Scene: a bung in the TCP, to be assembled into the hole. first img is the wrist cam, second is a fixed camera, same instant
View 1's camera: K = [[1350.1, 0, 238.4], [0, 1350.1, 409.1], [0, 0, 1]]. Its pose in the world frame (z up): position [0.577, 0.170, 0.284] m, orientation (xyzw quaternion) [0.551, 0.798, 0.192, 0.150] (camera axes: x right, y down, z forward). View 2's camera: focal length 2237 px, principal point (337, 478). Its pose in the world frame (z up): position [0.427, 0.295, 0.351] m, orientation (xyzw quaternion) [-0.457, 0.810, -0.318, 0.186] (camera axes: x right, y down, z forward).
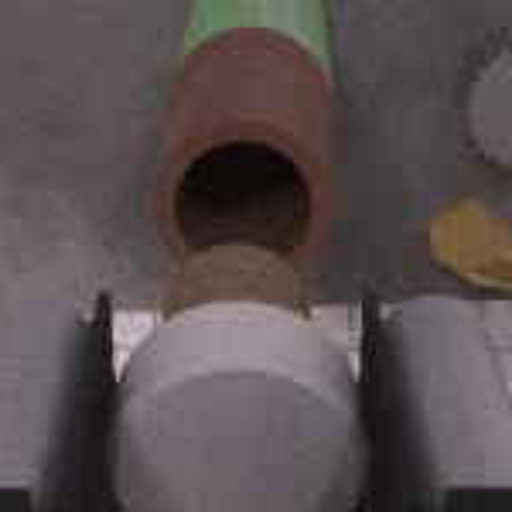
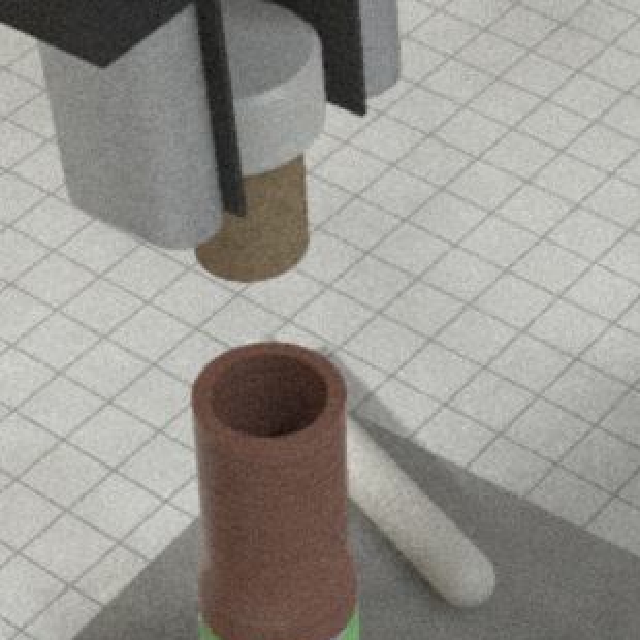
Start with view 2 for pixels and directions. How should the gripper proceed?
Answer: Swing the bung's rear end 3° right, pivoting on its tip. Shift the bung 1.4 mm right and 1.2 mm toward the camera. Then guide it straight in.
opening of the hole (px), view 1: (243, 207)
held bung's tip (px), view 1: (236, 311)
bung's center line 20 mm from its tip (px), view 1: (237, 404)
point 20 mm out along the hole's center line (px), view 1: (238, 267)
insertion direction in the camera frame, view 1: [0.03, -0.47, 0.88]
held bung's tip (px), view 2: (251, 244)
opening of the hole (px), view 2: (268, 395)
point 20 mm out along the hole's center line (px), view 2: (264, 293)
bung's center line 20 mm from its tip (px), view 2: (237, 127)
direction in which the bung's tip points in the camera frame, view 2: [0.07, 0.69, 0.72]
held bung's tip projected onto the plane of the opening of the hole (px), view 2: (259, 389)
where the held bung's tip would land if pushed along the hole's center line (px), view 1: (243, 221)
